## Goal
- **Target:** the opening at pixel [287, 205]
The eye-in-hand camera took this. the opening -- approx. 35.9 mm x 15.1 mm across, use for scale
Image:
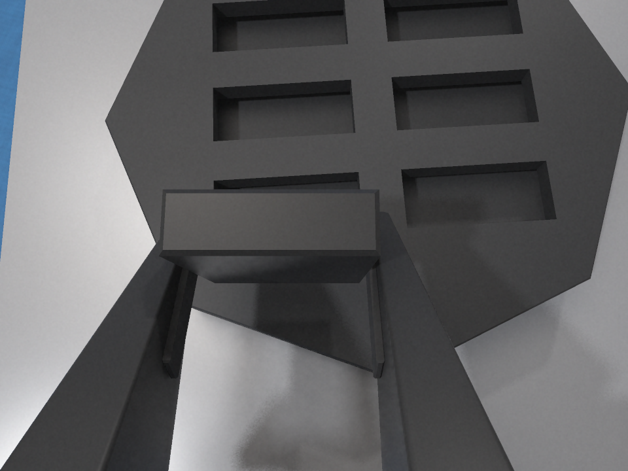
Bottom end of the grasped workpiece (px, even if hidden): (287, 261)
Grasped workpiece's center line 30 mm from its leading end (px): (275, 234)
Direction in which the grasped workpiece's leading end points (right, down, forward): [0.00, 0.19, 0.98]
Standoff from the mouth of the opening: 12.0 mm
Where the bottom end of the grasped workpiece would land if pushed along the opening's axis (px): (291, 271)
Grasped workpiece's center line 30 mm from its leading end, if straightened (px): (273, 224)
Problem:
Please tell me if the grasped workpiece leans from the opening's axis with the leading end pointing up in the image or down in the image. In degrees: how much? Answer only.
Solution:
Up, 3°
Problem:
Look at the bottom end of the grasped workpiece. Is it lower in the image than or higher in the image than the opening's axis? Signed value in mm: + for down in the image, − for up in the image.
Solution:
16.3
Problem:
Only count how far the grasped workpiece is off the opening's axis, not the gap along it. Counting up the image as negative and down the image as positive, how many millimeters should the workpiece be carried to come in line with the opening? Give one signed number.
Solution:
-16.3 mm
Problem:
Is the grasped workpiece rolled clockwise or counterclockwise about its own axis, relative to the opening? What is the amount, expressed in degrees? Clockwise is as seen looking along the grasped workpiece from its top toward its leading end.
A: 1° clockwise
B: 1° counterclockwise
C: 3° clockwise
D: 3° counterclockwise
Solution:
C
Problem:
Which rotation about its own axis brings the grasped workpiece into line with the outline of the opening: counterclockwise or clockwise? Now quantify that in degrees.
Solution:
Counterclockwise, 3°
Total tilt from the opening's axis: 3°
